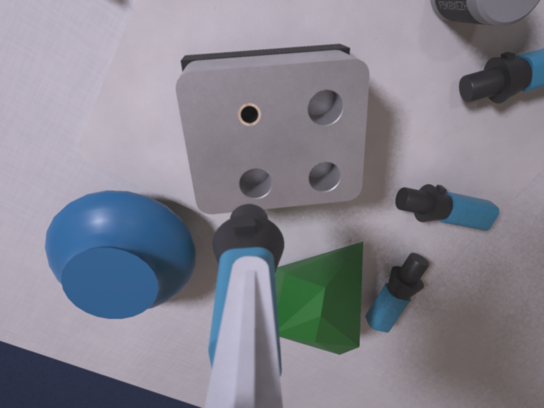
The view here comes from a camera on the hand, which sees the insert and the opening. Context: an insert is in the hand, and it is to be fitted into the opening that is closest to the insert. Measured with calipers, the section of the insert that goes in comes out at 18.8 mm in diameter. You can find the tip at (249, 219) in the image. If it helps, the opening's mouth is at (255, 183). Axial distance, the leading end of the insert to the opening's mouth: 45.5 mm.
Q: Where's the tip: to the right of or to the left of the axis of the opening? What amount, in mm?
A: Left, 5.6 mm
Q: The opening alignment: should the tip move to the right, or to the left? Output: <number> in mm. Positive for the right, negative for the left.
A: +5.6
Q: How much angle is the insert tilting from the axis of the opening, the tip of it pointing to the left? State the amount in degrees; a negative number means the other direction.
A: -3.3
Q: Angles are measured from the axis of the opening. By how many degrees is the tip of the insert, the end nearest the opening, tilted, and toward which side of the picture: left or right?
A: 3.3° to the right
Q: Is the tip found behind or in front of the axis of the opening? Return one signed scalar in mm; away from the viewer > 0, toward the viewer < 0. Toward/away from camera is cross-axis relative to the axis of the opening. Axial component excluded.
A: -3.2
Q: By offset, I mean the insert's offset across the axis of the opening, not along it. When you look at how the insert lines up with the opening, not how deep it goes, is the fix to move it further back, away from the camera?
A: Yes
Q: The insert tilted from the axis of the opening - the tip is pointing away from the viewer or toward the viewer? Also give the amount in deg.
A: Toward, 0.3 degrees
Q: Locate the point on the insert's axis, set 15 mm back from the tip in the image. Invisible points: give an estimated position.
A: (248, 237)
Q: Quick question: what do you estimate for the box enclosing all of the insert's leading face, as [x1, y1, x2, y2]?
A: [230, 203, 267, 234]
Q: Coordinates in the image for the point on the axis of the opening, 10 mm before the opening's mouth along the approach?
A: (256, 191)
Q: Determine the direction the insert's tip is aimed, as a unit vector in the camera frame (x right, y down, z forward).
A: [-0.04, -0.49, 0.87]
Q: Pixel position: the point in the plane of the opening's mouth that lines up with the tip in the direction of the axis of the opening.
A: (245, 180)
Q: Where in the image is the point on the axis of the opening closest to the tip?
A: (261, 223)
